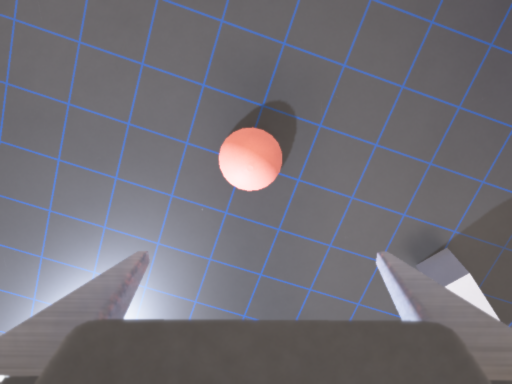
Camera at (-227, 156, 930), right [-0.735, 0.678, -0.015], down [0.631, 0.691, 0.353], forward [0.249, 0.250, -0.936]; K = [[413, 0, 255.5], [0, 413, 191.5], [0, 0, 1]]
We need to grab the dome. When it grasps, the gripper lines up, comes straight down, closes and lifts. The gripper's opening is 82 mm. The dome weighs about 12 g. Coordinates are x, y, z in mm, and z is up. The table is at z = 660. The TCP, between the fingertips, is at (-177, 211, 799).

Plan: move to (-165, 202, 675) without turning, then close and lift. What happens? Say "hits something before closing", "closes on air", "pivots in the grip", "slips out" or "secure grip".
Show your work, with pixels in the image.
Open fingertips: (177, 162) and (304, 162)
Their height above the table: 15 mm
Way in: clear.
The fingers overlap it by 7 mm from their tips.
They meet a corner or a slope.
That's too steep for friction to hold.
Answer: slips out

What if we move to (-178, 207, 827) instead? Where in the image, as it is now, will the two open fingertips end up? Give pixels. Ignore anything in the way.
(120, 292) and (398, 293)

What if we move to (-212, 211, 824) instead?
(209, 228) and (502, 228)

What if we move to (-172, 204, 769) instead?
(147, 218) and (339, 218)

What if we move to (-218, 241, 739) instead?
(281, 186) and (449, 186)

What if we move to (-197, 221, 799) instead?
(210, 242) and (442, 243)

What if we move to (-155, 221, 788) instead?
(139, 289) and (341, 290)

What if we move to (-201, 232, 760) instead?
(243, 213) and (427, 213)

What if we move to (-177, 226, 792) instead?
(182, 272) and (395, 273)
